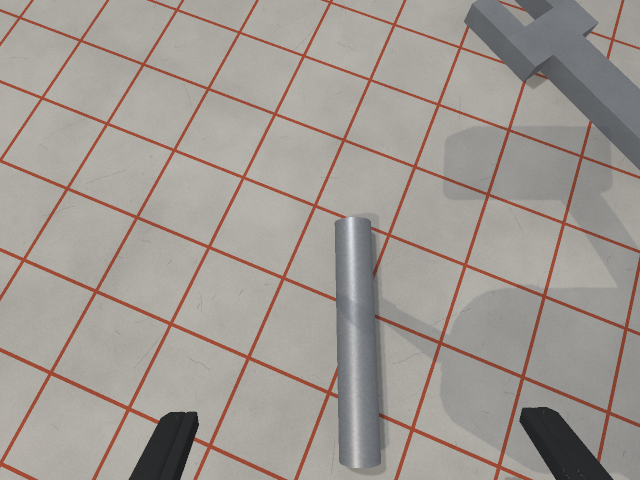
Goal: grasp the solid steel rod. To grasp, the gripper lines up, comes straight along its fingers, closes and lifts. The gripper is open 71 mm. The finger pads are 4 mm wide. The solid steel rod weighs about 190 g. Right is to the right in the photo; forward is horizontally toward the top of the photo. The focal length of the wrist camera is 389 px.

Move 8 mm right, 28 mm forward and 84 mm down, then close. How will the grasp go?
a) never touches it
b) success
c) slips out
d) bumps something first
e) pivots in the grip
b

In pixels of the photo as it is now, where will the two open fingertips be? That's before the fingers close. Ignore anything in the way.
[274, 312] and [432, 310]

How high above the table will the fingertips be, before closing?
9 mm

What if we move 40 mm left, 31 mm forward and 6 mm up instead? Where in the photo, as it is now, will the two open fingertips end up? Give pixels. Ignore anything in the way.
[23, 273] and [341, 271]
